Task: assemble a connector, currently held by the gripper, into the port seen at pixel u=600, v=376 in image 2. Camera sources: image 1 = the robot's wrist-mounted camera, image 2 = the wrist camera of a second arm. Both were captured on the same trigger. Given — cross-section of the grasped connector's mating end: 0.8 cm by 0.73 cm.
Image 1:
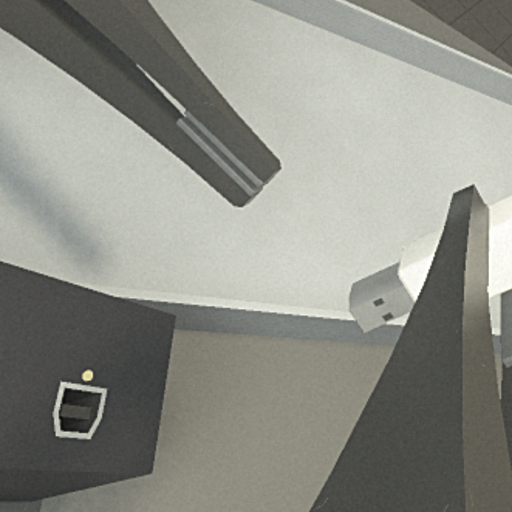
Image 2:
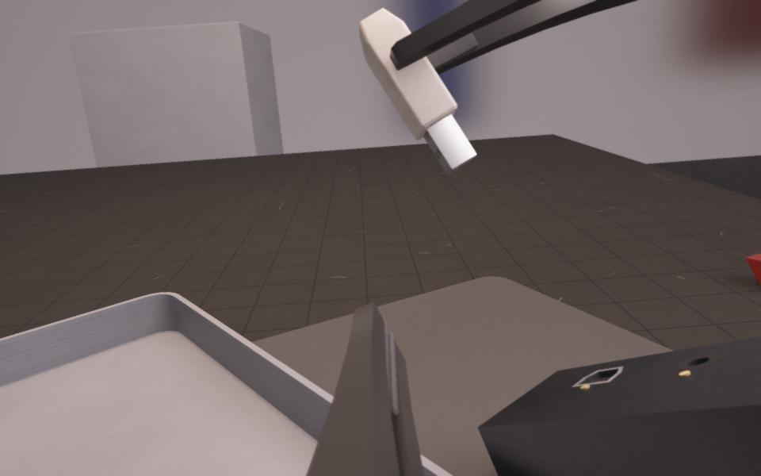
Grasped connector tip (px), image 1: (358, 310)
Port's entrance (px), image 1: (79, 411)
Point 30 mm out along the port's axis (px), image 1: (204, 377)
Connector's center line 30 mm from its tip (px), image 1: (501, 245)
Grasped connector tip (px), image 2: (462, 165)
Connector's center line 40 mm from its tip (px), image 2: (376, 31)
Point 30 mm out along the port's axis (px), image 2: (546, 259)
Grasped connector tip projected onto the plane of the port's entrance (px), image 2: (563, 391)
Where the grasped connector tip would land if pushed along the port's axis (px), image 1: (112, 378)

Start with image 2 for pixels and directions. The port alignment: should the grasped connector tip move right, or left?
Right

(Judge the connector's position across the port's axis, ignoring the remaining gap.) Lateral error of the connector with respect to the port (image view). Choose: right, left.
Left

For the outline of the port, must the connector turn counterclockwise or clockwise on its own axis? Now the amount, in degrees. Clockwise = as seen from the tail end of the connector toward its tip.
Counterclockwise, 36°

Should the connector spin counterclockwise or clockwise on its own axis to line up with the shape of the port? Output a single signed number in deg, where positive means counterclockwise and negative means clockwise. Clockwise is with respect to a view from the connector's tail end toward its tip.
+36

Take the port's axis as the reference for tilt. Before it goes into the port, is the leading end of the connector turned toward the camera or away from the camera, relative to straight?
away

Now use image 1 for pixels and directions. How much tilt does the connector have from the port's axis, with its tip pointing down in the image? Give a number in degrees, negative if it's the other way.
+9
